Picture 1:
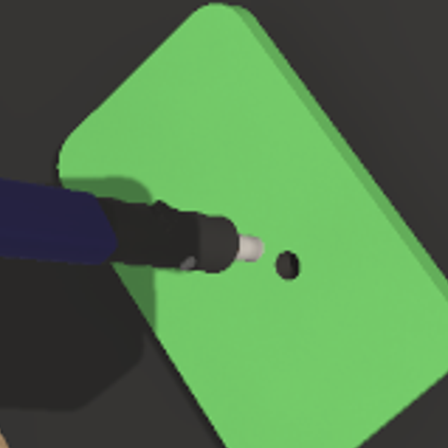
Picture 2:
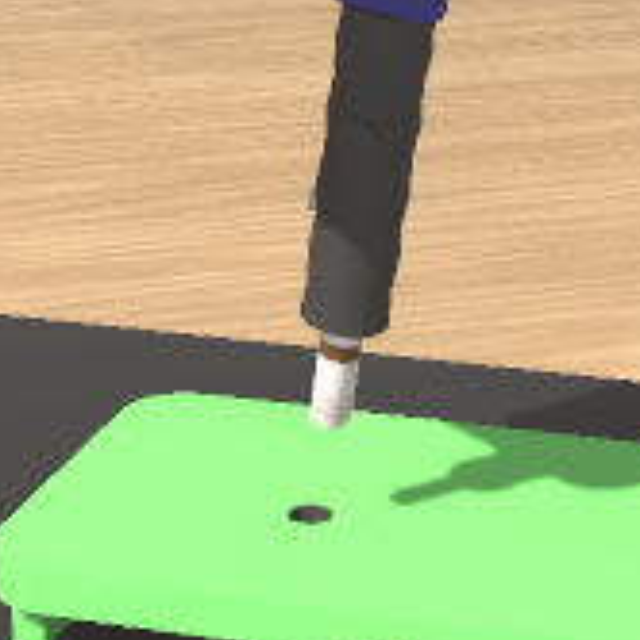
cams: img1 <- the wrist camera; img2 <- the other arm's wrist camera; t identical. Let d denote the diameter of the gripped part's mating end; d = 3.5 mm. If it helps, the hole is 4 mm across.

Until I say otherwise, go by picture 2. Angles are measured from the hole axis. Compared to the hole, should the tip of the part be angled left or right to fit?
Right.
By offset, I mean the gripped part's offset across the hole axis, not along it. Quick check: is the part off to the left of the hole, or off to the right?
It's off to the right.
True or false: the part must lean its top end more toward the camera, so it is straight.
False
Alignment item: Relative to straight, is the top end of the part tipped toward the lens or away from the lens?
The top end is tipped 8.4° toward the lens.
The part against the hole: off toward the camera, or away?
toward the camera
